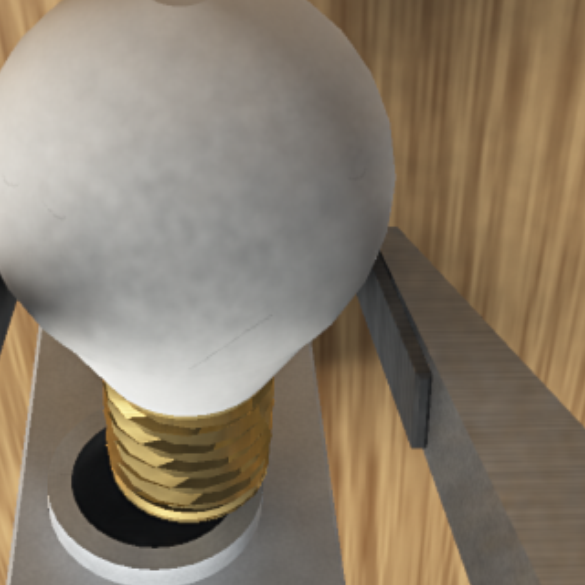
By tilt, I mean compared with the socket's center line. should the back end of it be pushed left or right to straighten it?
right
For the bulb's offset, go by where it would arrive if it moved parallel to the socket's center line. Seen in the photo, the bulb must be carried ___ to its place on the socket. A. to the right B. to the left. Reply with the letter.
B
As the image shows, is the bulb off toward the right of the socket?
Yes
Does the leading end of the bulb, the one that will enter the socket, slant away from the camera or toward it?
away
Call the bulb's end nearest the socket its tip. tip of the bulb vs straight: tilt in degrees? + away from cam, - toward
+2°
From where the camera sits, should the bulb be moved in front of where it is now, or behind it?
in front
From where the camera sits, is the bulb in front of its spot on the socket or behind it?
behind
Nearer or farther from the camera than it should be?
farther
